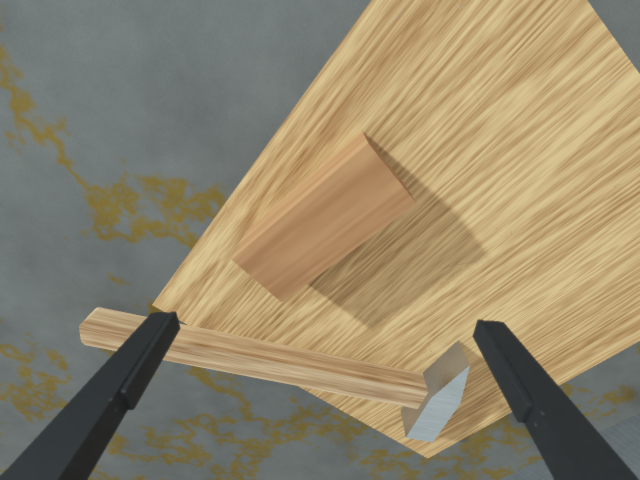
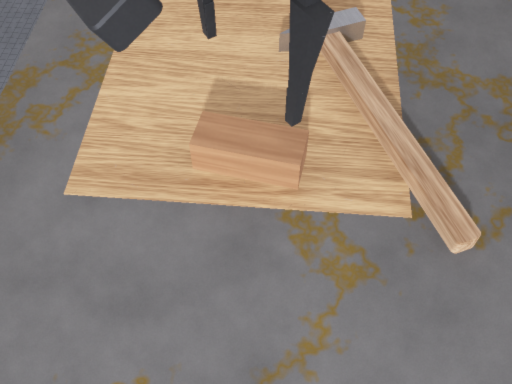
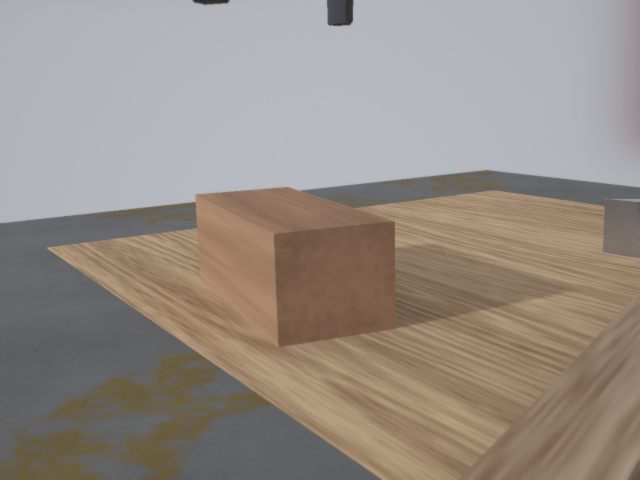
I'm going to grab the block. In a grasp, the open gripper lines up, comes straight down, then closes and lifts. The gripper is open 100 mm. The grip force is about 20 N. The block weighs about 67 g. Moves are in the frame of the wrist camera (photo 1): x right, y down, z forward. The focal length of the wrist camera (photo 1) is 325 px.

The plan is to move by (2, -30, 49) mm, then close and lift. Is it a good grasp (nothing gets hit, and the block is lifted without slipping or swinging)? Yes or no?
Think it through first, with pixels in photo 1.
Open fingertips: (225, 233) and (429, 237)
Their height above the table: 37 mm
Way in: clear.
Between the pads: nothing. They close 4 mm short of it.
Answer: No

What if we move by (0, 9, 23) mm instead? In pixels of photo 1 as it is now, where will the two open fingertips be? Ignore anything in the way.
(202, 327) and (447, 334)

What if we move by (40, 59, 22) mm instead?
(299, 449) and (546, 458)
